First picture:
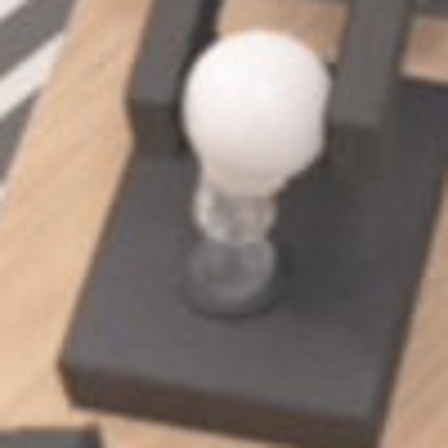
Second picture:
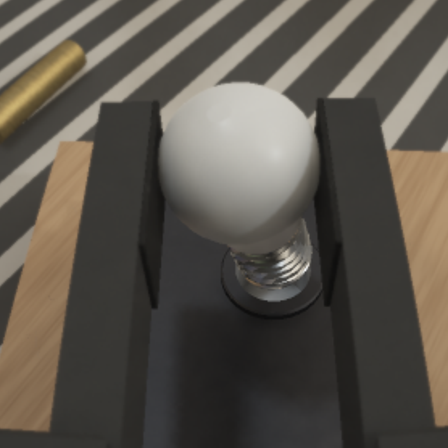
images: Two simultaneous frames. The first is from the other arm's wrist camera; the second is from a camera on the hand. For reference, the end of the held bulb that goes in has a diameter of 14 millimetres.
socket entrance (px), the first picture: x=232, y=263
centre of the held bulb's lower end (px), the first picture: x=232, y=214
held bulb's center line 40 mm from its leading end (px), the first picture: x=270, y=63
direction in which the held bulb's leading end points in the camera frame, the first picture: [-0.25, 0.43, 0.87]
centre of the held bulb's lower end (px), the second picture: x=275, y=257
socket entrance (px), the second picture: x=273, y=269
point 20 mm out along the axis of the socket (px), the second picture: x=276, y=205
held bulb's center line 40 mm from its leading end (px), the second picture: x=221, y=118
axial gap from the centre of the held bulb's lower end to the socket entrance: 9.8 mm
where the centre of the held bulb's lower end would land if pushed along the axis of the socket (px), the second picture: x=273, y=286
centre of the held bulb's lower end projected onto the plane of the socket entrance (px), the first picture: x=237, y=245
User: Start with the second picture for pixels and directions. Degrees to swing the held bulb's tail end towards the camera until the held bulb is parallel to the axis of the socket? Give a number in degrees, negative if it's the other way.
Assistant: -7
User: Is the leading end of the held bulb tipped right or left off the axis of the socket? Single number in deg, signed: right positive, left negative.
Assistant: 12
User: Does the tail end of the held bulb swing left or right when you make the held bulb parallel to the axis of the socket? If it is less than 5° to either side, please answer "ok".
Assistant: right
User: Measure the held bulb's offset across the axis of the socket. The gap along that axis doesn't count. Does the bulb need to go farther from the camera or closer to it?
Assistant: Farther from the camera, by 3.9 mm.
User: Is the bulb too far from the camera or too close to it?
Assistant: Too close to the camera, by 3.9 mm.
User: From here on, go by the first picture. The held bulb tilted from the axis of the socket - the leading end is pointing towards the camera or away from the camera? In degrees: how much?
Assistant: towards, 1°
